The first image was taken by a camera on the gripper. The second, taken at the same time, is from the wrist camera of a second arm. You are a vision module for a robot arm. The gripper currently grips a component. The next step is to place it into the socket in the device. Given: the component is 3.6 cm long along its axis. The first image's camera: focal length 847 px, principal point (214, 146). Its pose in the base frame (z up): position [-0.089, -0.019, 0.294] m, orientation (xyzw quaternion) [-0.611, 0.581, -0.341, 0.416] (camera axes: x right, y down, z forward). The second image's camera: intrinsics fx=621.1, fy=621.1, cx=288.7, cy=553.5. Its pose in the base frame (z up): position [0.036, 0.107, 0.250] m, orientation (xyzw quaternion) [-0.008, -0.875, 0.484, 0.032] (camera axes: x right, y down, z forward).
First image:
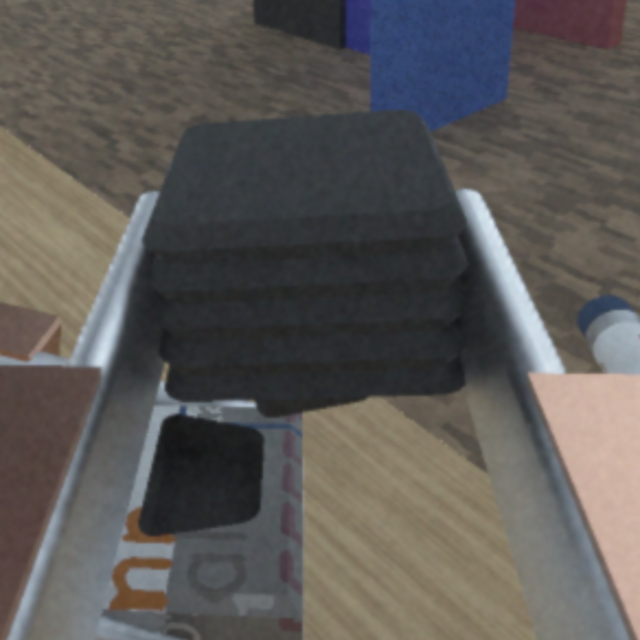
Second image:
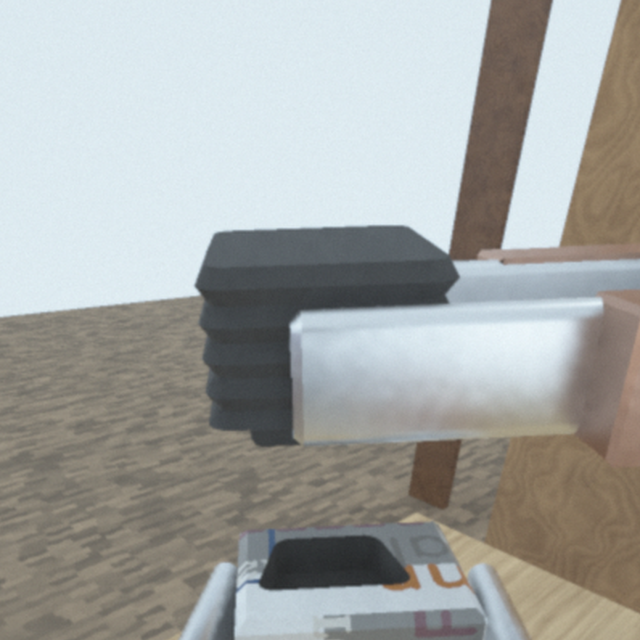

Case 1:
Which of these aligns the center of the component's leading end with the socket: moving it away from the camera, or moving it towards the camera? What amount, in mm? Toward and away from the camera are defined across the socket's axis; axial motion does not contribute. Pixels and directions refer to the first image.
Away, 0.5 mm

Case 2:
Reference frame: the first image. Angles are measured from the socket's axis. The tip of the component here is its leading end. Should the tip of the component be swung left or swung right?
It should be swung left.

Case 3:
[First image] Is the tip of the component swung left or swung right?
It's swung right.

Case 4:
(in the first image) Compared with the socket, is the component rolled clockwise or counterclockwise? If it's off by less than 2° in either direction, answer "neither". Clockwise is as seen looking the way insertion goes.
neither

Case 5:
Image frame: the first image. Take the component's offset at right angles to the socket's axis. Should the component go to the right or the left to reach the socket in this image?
The left

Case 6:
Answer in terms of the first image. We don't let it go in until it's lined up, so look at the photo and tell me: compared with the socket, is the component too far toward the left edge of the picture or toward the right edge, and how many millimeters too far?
Toward the right edge, 19.0 mm
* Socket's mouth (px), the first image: (206, 470)
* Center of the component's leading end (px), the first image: (315, 362)
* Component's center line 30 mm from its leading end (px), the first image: (301, 194)
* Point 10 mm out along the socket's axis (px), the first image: (203, 423)
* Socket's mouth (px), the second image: (330, 560)
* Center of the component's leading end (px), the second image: (318, 427)
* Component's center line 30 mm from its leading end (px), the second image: (318, 276)
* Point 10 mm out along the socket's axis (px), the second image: (331, 517)
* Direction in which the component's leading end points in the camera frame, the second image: [0.03, 0.82, 0.57]
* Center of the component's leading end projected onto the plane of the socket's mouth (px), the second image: (318, 517)
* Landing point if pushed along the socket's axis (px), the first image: (316, 470)

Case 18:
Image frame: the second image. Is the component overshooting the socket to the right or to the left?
left
